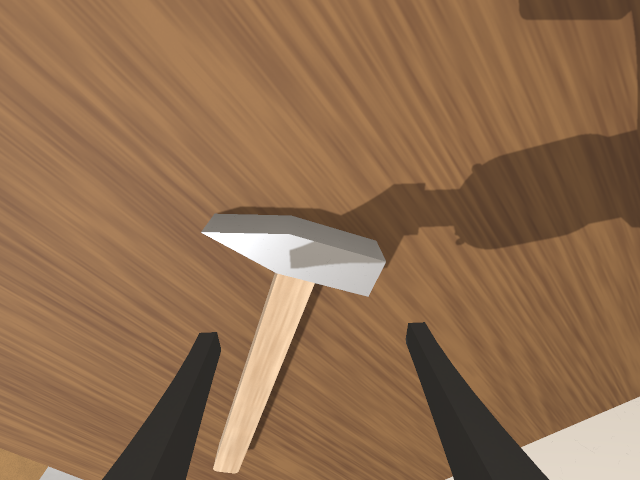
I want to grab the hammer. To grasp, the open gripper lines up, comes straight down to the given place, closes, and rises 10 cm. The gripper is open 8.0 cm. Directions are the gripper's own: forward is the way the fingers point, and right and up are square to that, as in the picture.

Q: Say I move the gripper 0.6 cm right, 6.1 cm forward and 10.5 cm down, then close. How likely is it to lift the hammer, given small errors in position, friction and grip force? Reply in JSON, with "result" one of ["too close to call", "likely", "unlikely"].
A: {"result": "unlikely"}

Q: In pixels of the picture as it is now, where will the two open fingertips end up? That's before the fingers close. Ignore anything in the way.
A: (270, 379) and (374, 374)
